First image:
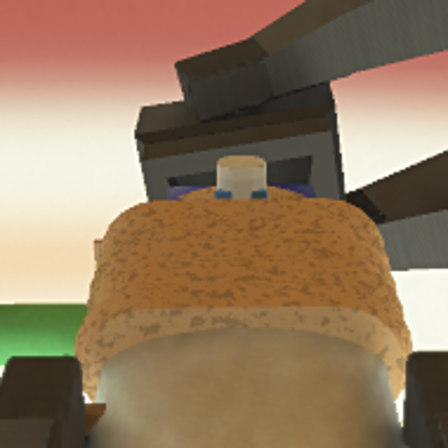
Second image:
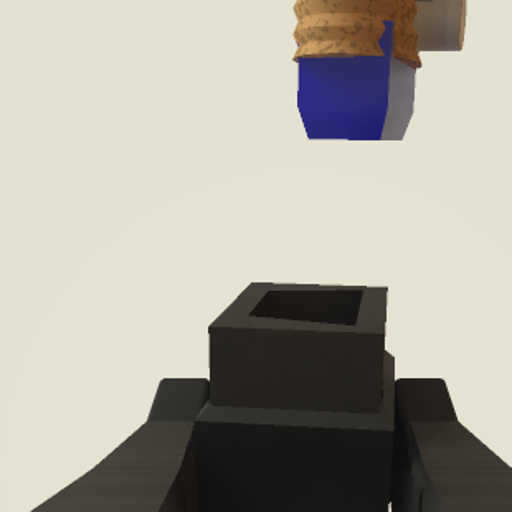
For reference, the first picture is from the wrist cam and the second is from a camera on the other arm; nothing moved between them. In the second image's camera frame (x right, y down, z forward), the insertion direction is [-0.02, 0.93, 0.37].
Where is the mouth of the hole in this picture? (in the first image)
(245, 205)
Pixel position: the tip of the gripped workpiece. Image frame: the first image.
(241, 214)
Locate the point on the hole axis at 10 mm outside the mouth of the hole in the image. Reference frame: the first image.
(246, 227)
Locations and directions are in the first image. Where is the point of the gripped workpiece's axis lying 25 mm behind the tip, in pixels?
(242, 283)
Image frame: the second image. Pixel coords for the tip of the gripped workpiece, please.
(356, 139)
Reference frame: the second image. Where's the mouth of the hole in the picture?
(309, 304)
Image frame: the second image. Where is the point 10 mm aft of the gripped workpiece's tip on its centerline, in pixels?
(360, 38)
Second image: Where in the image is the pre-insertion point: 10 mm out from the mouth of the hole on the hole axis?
(310, 216)
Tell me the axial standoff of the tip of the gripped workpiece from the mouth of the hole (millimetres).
18
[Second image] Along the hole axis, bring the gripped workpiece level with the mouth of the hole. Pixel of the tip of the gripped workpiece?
(349, 305)
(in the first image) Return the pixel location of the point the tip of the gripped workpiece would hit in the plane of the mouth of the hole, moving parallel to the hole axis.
(240, 174)
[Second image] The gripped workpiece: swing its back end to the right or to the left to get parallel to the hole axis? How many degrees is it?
0.1° right
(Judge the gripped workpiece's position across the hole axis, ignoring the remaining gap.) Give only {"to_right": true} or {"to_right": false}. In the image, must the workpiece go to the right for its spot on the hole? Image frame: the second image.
{"to_right": false}
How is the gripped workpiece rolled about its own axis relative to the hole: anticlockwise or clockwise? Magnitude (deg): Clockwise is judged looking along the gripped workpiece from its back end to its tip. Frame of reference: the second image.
8.4° clockwise
